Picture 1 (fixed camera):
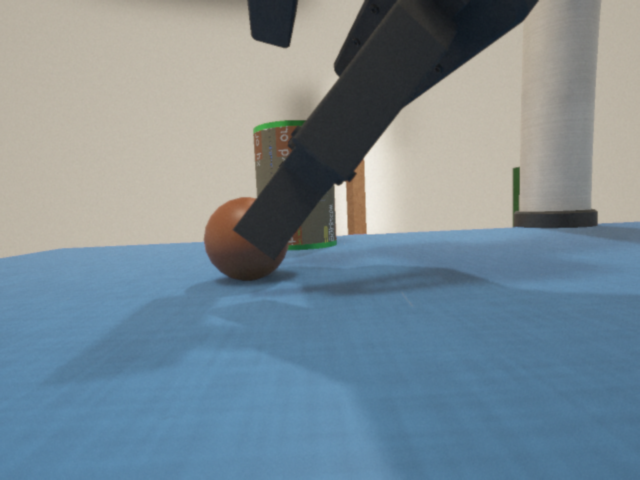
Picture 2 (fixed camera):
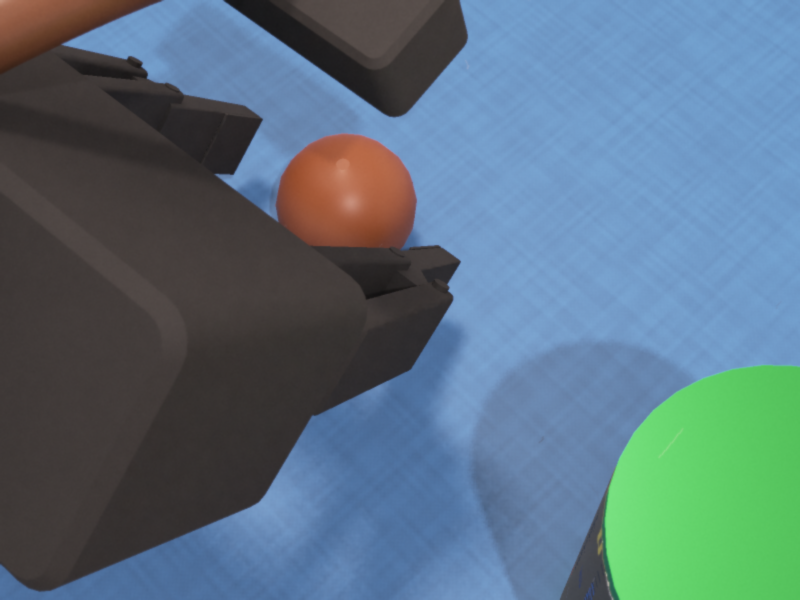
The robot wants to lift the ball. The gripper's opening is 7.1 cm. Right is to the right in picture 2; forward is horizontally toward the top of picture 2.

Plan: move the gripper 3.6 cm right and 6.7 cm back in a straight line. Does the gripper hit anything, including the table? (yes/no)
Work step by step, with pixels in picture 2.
Path of the gripper's tip: (332, 208) to (455, 408)
Height above the table: 2.2 cm to 2.2 cm
After 1.9 cm, a finger hits the ball at (288, 165).
Answer: yes
